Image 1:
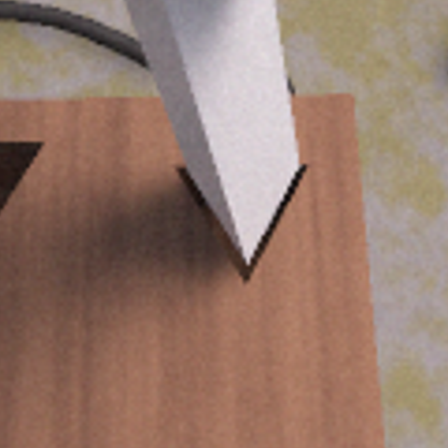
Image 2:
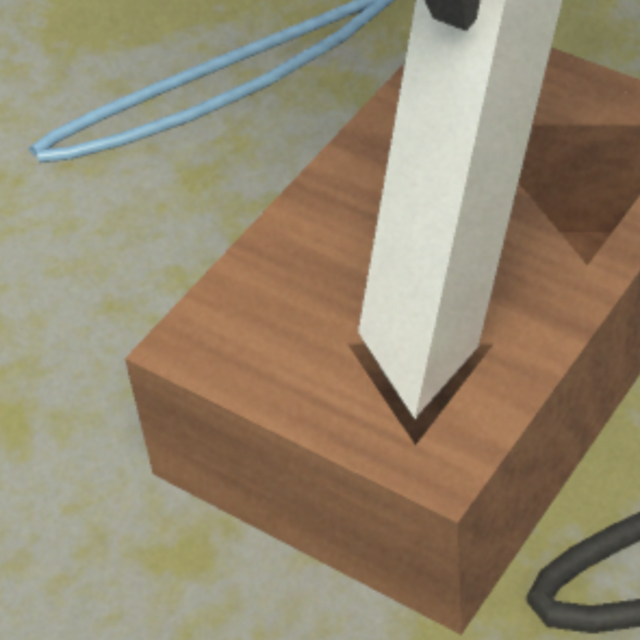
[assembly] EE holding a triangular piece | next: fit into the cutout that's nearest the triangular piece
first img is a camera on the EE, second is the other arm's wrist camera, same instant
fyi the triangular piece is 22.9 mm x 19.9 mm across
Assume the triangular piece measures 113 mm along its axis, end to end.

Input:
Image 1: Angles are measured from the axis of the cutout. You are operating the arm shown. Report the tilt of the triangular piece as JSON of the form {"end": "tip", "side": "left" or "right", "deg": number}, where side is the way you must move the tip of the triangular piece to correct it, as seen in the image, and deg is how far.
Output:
{"end": "tip", "side": "left", "deg": 8}
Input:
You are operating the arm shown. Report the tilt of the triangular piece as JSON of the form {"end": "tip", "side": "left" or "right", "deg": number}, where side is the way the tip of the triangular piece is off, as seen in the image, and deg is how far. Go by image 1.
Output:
{"end": "tip", "side": "right", "deg": 8}
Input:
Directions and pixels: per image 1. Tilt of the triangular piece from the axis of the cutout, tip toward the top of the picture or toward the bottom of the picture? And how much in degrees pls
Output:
Down, 7°
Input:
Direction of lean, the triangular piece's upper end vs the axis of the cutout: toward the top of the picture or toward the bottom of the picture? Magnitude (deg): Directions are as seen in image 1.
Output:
Up, 7°
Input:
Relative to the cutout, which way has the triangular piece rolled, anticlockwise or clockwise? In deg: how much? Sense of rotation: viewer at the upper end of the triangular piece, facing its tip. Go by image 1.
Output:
0°
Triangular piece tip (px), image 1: (244, 199)
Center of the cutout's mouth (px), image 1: (242, 204)
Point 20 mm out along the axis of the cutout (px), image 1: (247, 176)
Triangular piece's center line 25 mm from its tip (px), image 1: (230, 148)
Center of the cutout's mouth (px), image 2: (418, 376)
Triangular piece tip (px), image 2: (417, 365)
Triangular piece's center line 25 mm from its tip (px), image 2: (437, 270)
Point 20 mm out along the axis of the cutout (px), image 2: (414, 306)
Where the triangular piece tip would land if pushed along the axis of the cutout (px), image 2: (417, 377)
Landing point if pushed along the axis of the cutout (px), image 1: (244, 204)
